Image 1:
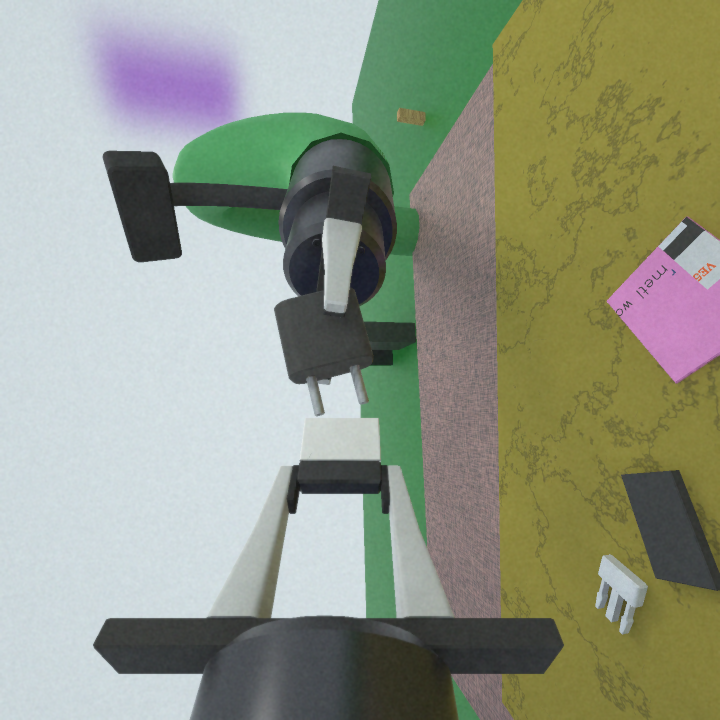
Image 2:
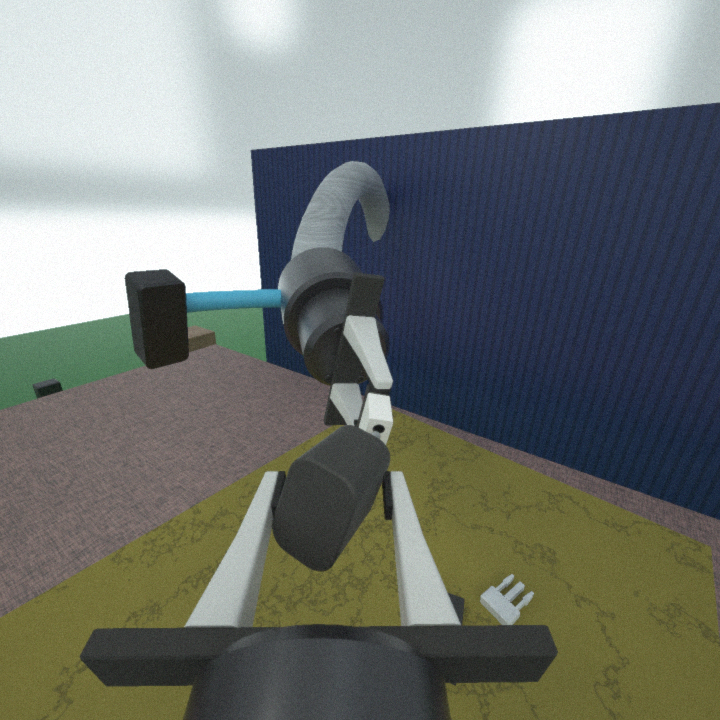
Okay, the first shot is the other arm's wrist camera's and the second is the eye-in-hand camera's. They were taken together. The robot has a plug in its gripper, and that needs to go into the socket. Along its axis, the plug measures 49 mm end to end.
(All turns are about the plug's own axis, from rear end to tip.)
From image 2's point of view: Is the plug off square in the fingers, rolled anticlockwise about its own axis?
no
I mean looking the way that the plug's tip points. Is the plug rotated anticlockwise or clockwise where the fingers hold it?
clockwise
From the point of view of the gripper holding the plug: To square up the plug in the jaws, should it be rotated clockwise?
no
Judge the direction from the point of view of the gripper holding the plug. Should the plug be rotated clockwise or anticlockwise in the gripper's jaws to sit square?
anticlockwise
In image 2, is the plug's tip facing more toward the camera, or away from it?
away
